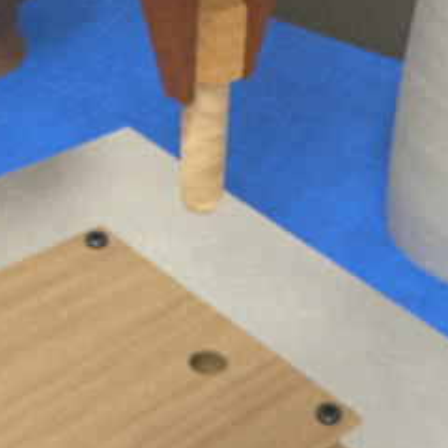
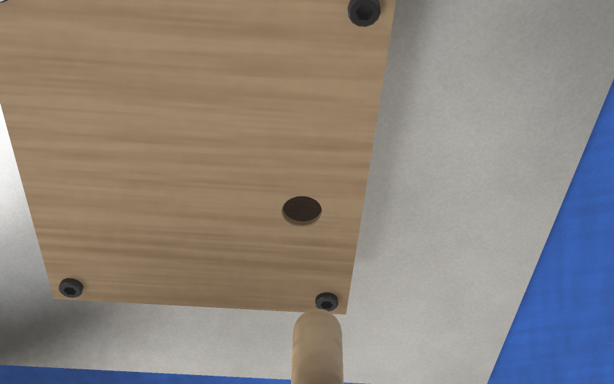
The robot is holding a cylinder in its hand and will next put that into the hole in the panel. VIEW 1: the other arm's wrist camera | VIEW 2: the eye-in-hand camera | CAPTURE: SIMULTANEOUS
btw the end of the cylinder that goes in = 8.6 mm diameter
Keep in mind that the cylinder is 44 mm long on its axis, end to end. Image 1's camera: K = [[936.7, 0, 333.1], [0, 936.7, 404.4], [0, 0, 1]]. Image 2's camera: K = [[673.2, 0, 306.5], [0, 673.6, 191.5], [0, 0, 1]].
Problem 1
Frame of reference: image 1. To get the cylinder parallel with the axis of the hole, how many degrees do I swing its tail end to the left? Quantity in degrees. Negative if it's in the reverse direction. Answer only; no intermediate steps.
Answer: 0

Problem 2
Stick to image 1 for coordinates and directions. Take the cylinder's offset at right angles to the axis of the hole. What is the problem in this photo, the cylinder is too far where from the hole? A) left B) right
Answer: A

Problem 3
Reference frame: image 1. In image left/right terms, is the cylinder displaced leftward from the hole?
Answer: Yes

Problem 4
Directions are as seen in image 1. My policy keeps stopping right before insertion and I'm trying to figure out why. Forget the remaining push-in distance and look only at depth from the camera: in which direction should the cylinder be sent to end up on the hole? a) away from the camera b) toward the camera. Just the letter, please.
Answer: b
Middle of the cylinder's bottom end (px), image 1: [201, 211]
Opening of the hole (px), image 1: [208, 360]
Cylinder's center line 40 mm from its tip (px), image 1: [208, 20]
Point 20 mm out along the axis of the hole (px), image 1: [211, 292]
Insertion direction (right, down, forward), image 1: [-0.13, 0.69, 0.71]
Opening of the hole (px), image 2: [302, 211]
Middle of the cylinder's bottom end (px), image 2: [317, 314]
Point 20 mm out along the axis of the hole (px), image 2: [300, 277]
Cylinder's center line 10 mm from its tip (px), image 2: [317, 361]
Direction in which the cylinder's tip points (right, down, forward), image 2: [0.02, -0.65, 0.76]
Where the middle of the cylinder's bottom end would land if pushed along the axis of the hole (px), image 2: [318, 187]
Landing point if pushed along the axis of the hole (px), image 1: [196, 337]

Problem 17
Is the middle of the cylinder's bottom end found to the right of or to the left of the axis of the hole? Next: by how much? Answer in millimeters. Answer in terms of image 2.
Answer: Right, 3.4 mm

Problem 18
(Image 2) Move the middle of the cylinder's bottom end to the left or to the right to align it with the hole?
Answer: Left
